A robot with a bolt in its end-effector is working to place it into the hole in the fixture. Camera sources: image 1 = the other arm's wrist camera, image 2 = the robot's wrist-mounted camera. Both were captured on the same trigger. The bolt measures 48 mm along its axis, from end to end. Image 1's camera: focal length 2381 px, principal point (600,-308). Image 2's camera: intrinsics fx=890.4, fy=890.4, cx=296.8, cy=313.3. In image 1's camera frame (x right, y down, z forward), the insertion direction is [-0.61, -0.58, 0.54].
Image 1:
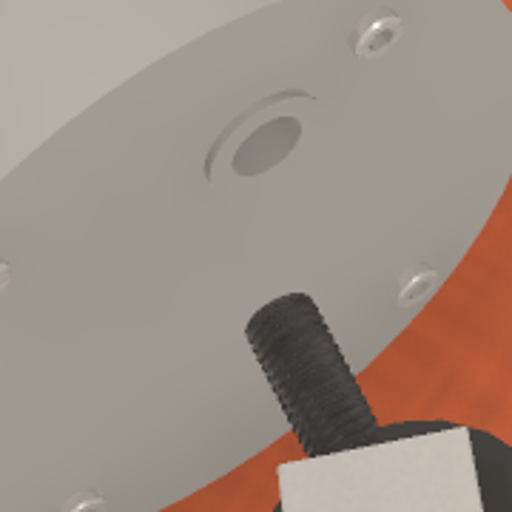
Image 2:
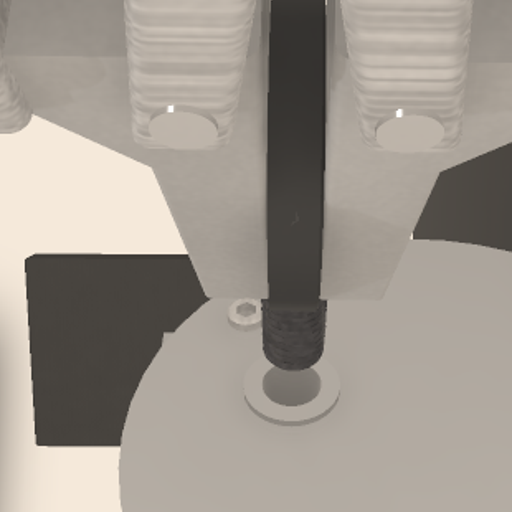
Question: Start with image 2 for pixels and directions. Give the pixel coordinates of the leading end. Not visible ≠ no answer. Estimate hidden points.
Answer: (293,347)
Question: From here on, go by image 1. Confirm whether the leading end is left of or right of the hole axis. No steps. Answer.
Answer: Left
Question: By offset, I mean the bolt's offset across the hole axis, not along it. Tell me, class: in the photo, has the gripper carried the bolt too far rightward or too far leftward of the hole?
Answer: It has carried it too far leftward.
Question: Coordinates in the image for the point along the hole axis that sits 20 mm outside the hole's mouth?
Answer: (368,277)
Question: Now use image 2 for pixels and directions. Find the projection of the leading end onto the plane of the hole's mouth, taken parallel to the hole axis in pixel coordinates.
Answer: (293,435)
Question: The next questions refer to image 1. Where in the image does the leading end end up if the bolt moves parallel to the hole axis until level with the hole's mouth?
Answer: (190,197)
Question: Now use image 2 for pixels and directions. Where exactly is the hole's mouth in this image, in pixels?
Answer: (291,383)
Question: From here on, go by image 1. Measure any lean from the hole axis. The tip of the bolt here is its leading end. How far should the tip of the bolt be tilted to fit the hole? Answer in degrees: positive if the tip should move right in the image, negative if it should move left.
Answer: -7.9°
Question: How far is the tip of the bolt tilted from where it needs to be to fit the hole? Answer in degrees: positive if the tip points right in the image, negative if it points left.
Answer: +7.9°
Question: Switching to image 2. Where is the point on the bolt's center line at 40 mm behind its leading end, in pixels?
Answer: (297,90)
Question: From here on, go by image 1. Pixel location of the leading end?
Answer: (278,315)
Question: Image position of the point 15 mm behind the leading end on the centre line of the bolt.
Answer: (340,435)
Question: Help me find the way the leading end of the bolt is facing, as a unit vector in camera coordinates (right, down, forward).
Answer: [-0.49, -0.65, 0.58]
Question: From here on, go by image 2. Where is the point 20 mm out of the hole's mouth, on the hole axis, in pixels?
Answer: (291,283)
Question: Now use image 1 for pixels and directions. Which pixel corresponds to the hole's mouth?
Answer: (267,146)
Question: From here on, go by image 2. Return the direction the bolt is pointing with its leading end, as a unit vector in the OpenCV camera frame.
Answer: [-0.01, 0.63, 0.78]
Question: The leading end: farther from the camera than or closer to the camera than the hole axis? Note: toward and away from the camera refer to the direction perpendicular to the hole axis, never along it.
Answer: Closer
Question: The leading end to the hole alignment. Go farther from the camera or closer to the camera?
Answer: Farther
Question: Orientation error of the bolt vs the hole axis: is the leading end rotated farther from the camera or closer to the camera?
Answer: Farther
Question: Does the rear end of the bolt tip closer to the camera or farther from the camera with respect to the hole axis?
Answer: Closer
